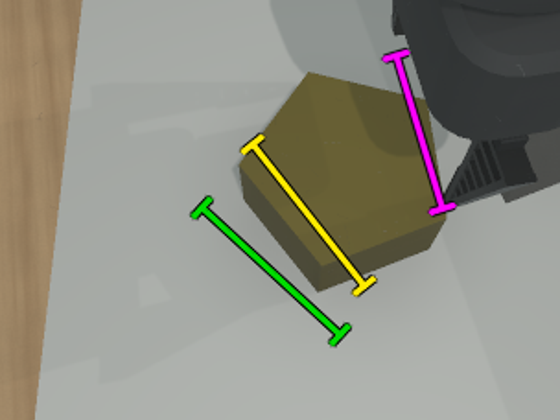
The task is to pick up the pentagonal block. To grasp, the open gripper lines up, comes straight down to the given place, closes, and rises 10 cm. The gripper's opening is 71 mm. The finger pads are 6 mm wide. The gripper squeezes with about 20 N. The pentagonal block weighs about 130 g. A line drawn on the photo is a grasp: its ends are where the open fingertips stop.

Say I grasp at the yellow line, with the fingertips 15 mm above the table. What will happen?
It's held firmly, and lifts cleanly.
